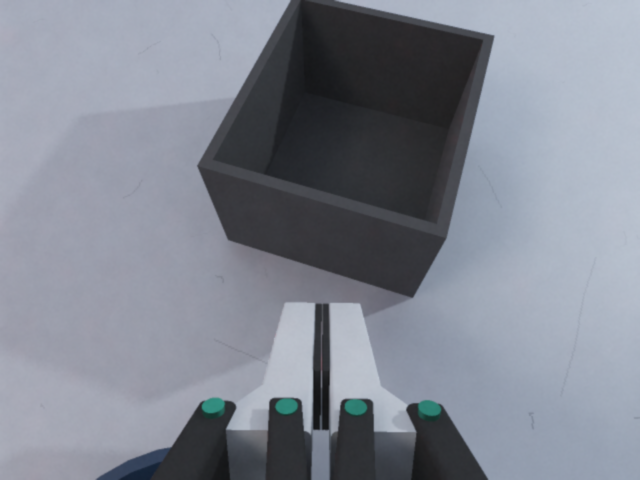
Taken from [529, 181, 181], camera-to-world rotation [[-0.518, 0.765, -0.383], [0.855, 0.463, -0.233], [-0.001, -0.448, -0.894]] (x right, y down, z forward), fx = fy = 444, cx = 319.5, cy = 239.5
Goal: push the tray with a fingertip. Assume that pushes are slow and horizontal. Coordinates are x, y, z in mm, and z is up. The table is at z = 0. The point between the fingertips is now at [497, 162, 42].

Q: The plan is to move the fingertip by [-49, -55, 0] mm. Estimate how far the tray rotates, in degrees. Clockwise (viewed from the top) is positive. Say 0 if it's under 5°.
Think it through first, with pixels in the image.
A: The push goes from [321, 329] to [266, 150].
In the image, it goes mostly up.
The center of mass is at [352, 151]. Projected to the push's height, it's at [356, 121].
The push's line passes left of the center of mass.
Pushing up, left of the center of mass, turns it clockwise.
Answer: 22
